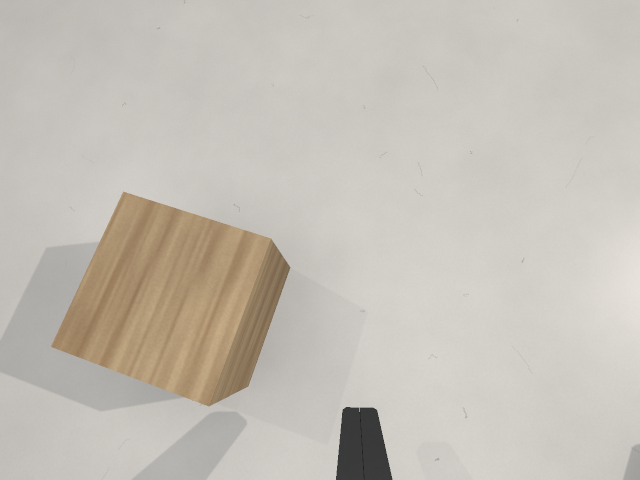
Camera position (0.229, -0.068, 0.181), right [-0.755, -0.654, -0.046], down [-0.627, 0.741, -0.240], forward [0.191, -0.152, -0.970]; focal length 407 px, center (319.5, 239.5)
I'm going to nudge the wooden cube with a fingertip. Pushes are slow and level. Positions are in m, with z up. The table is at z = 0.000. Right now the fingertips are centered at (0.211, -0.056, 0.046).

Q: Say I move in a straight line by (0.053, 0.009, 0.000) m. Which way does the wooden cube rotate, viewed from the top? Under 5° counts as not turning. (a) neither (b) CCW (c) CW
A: a

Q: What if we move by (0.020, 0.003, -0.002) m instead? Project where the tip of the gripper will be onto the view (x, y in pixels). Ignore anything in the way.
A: (305, 374)

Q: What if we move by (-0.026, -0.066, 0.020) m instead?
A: (590, 297)
